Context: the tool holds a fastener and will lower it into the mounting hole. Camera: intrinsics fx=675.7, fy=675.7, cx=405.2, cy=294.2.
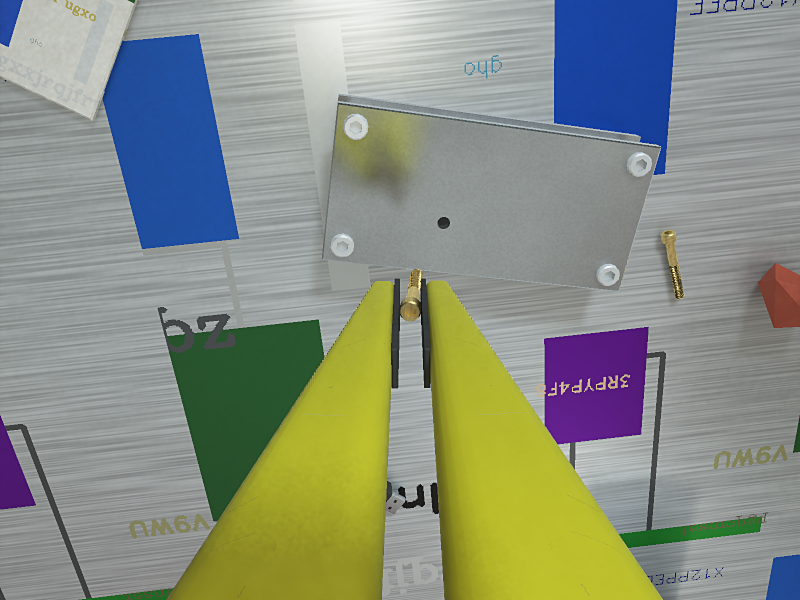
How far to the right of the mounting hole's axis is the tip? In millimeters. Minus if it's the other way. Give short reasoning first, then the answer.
Tip at (416, 274), mounting hole at (443, 223)
Gap along the axis ≈ 32.6 mm
Pushed straight in, it lands at (406, 231)
Its miss has a component of 37.7 px to the left
Scale that way ≈ 3.47 px/mm
Offset = 37.7 / 3.47 = 10.9 mm
Answer: -10.9
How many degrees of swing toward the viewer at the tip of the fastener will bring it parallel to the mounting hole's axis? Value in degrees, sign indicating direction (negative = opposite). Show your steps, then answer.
Tip at (416, 274)
20 mm back along its center line: (411, 304)
If it were straight, that would be at (425, 308)
The difference has a component of 8.0 px toward the viewer
At about 4.15 px/mm, that's 8.0 / 4.15 = 1.9 mm
Its tail end leans asin(1.9 / 20) = 5° that way, so its tip points away from the viewer
Answer: 5
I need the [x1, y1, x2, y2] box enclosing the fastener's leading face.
[410, 268, 422, 279]
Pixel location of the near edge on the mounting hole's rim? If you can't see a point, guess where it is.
(441, 217)
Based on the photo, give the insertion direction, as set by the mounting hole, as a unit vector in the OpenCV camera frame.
[-0.07, -0.40, 0.91]
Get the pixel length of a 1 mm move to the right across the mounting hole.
3.5
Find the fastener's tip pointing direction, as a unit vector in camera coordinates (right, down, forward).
[0.08, -0.35, 0.93]
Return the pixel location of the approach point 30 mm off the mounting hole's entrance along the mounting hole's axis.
(458, 260)
